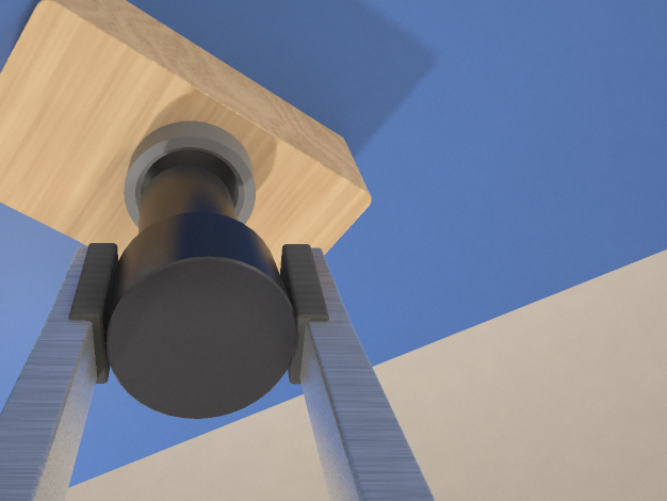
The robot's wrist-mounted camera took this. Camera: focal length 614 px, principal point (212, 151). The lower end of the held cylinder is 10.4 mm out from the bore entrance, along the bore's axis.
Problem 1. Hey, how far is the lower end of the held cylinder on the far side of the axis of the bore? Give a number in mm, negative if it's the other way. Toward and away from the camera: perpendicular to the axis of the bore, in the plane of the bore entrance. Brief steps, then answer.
Tip at (185, 206), bore at (189, 195)
Gap along the axis ≈ 10.4 mm
Pushed straight in, it lands at (186, 190)
Its miss has a component of 5.5 px closer to the camera
Scale that way ≈ 2.48 px/mm
Offset = 5.5 / 2.48 = 2.2 mm
Answer: -2.2
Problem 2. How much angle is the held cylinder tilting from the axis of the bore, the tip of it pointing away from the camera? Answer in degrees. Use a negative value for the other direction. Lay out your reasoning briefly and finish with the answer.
Tip at (185, 206)
50 mm back along its center line: (196, 286)
If it were straight, that would be at (180, 310)
The difference has a component of 22.1 px closer to the camera
At about 3.05 px/mm, that's 22.1 / 3.05 = 7.2 mm
Its rear end leans asin(7.2 / 50) = 8° that way, so its tip points farther from the camera
Answer: 8
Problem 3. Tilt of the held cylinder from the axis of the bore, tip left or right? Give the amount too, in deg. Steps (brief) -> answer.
Tip at (185, 206)
50 mm back along its center line: (196, 286)
If it were straight, that would be at (180, 310)
The difference has a component of 14.4 px right
At about 3.9 px/mm, that's 14.4 / 3.9 = 3.7 mm
Its rear end leans asin(3.7 / 50) = 4° that way, so its tip points left
Answer: Left, 4 degrees
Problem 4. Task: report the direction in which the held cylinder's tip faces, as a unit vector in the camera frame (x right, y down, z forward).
[-0.09, -0.32, 0.94]
